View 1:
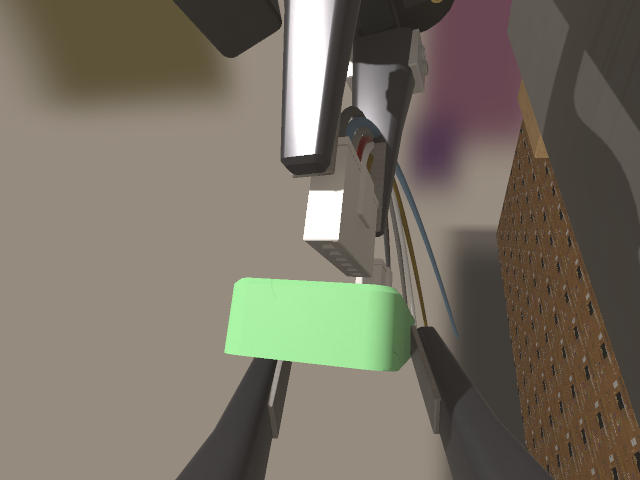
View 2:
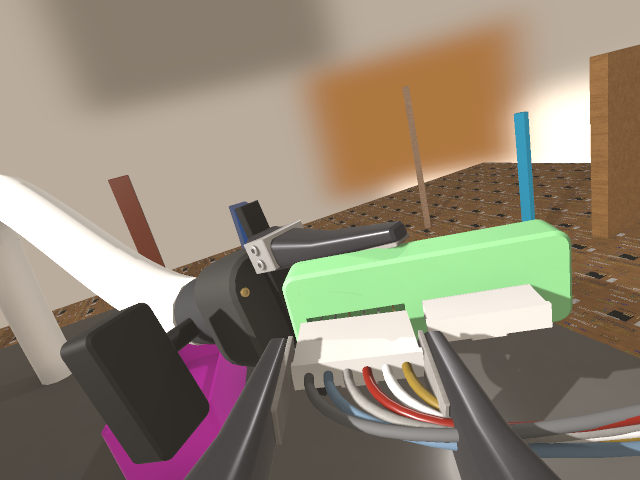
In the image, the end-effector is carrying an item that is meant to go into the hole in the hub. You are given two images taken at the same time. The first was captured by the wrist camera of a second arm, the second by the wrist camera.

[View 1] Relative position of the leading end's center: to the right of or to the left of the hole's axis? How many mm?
3.0 mm left

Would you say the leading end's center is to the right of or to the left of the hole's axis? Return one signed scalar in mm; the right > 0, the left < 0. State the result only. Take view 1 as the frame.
-3.0

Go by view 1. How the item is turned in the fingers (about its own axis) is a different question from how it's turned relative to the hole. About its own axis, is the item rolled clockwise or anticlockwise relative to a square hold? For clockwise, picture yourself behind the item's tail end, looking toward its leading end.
Anticlockwise

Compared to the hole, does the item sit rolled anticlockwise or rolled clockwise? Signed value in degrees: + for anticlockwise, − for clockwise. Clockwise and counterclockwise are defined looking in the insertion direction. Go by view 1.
-4

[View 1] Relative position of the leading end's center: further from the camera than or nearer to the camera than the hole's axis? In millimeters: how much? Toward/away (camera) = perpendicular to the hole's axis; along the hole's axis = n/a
0.7 mm further

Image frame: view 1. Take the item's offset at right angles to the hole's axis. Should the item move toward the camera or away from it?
toward

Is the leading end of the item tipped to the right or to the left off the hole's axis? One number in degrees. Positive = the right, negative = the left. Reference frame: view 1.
-1

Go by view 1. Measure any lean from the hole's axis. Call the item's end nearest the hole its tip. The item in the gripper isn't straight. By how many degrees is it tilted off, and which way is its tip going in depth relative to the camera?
3°, tip toward the camera

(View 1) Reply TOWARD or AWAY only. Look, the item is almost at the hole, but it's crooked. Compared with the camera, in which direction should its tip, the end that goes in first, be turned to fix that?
AWAY
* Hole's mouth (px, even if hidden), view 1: (351, 295)
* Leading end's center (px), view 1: (343, 262)
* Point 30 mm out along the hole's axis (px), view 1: (359, 189)
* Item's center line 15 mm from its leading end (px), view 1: (348, 210)
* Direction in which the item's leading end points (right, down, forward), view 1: [-0.10, 0.96, -0.27]
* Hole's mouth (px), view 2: (356, 320)
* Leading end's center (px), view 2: (354, 326)
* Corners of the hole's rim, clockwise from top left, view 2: (306, 318), (404, 303), (408, 322), (311, 337)
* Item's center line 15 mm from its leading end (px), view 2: (356, 350)
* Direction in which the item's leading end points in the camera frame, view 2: [0.03, -0.32, 0.95]
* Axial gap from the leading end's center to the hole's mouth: 9.0 mm
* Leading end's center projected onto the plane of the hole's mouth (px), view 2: (355, 314)
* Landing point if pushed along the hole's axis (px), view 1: (340, 295)
